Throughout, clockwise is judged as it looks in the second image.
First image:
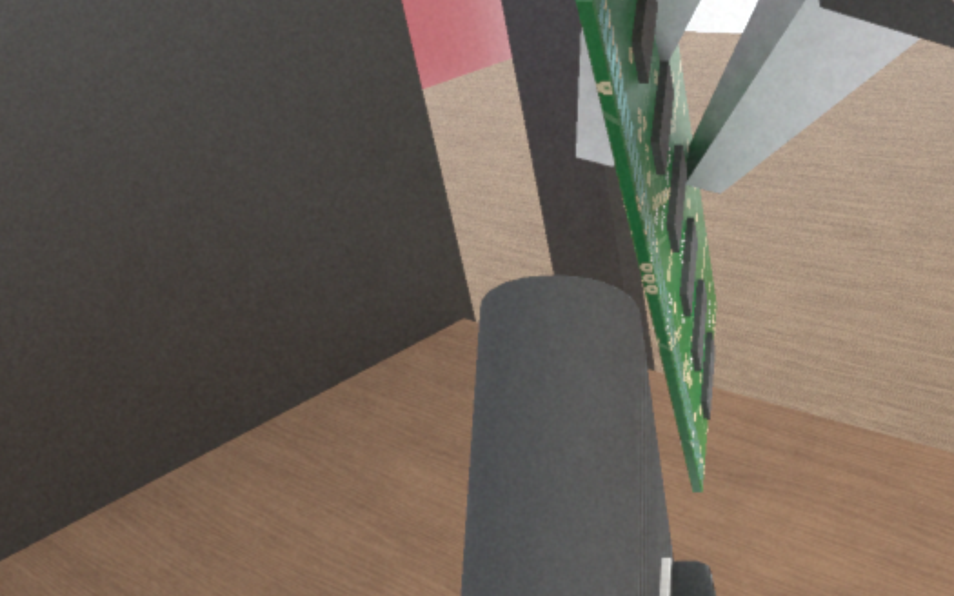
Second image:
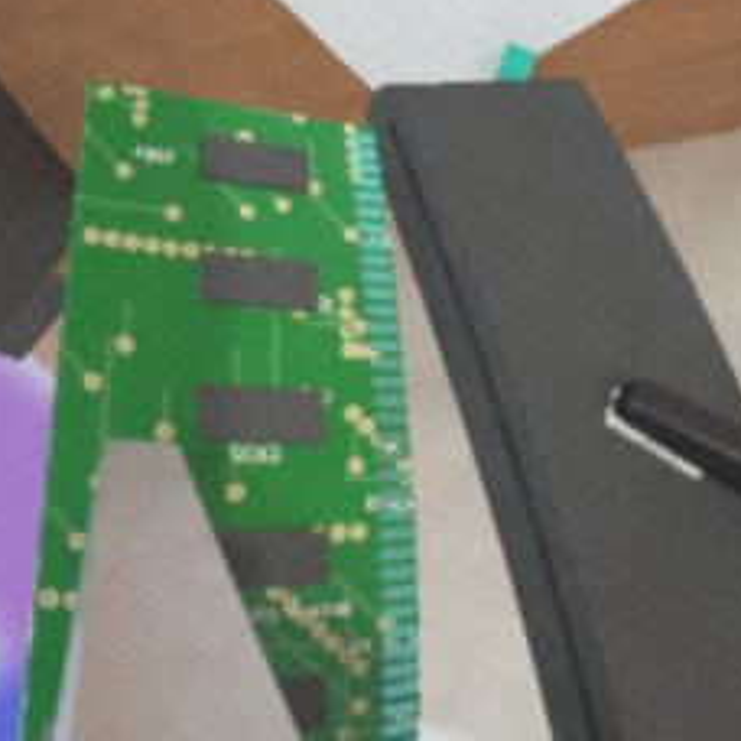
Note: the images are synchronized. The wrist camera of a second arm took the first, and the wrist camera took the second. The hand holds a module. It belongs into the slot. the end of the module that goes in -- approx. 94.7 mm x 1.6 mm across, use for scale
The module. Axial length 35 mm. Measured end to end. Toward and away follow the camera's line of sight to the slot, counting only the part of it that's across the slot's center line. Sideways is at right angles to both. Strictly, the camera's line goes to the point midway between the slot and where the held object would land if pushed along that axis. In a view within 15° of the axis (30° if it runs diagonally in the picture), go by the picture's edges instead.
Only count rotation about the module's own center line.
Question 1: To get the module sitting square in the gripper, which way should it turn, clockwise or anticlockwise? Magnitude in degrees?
26° anticlockwise
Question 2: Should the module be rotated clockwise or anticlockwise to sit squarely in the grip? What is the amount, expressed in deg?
26° anticlockwise
